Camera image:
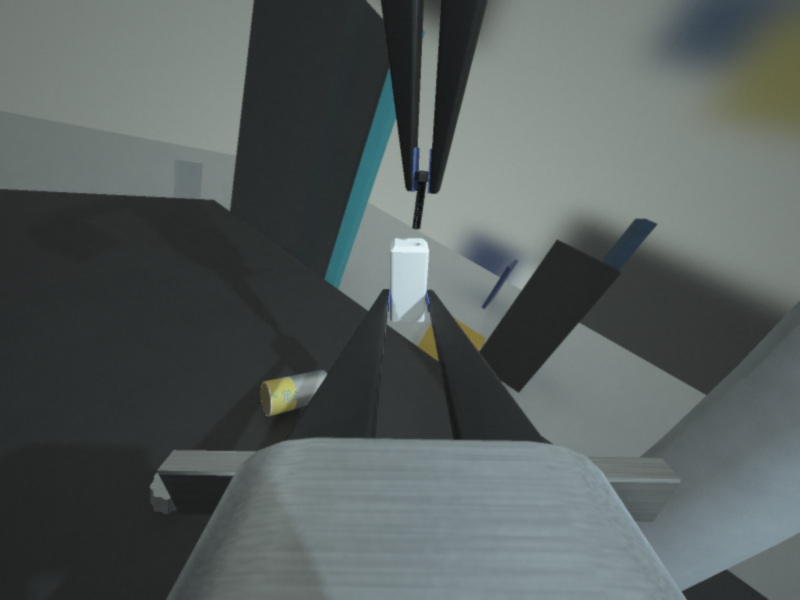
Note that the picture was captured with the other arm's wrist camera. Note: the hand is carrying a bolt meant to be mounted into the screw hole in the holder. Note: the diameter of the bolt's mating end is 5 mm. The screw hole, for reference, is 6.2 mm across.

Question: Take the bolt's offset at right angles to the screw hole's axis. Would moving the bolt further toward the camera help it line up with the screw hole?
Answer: Yes
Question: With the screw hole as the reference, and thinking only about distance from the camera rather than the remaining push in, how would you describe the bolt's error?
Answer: Further from the camera than the target
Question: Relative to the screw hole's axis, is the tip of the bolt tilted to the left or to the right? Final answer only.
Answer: Left
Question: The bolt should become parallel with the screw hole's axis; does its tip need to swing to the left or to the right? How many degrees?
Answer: 4.9° right
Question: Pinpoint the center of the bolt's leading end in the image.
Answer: (416, 228)
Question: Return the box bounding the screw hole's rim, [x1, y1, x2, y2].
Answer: [409, 242, 420, 245]
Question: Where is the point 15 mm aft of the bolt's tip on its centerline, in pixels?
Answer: (419, 200)
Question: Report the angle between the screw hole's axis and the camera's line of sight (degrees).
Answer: 71.5
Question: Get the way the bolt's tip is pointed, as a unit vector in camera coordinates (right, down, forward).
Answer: [-0.10, 0.84, 0.53]
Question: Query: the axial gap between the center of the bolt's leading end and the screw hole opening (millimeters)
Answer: 7.9
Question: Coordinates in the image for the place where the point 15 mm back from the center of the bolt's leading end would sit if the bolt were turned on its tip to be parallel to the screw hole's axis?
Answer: (417, 200)
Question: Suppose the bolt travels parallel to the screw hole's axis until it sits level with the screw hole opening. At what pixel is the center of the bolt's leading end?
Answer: (415, 242)
